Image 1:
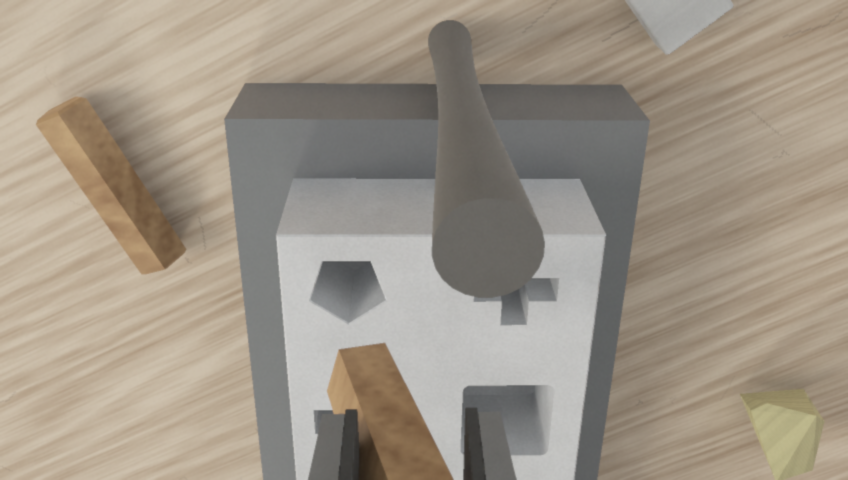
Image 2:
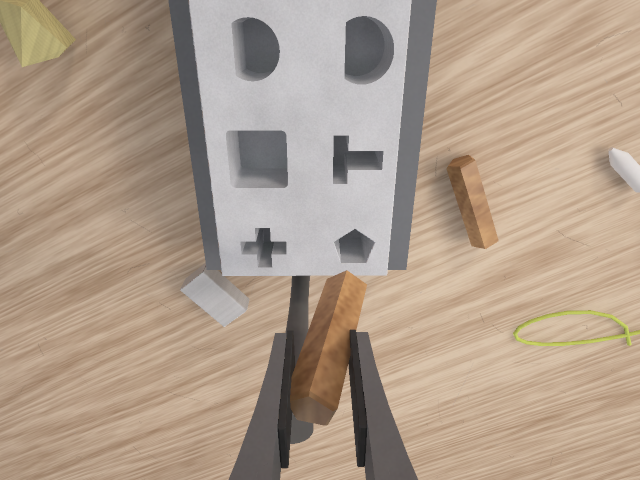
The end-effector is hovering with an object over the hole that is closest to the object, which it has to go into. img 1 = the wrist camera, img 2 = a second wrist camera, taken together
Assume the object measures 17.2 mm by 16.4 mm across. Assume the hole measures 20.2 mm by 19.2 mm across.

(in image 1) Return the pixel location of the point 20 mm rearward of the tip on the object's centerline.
[381, 418]
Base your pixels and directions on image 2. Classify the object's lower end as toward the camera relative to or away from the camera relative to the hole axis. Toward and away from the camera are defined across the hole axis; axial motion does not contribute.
toward
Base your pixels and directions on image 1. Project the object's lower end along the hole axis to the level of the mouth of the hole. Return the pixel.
[368, 293]
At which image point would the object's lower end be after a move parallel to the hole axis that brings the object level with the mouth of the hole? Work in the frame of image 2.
[343, 246]
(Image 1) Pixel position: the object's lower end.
[362, 372]
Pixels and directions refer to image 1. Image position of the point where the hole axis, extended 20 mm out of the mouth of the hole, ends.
[342, 333]
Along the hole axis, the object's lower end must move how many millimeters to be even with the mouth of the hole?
34.3 mm
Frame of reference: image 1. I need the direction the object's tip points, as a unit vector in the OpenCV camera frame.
[-0.26, -0.33, 0.91]
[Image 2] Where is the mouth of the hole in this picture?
[354, 248]
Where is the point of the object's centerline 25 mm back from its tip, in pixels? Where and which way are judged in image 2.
[334, 328]
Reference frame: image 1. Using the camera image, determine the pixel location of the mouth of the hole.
[347, 290]
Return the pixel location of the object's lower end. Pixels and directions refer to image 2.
[347, 285]
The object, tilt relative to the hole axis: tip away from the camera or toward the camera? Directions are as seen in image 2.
toward
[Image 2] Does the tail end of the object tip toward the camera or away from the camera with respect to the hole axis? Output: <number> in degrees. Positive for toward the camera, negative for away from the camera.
-6
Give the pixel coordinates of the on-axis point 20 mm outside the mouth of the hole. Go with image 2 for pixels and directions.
[357, 269]
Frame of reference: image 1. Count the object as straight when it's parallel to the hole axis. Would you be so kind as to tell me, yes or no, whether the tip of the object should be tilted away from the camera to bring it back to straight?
No
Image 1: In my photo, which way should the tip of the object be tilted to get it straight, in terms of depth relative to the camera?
Toward the camera
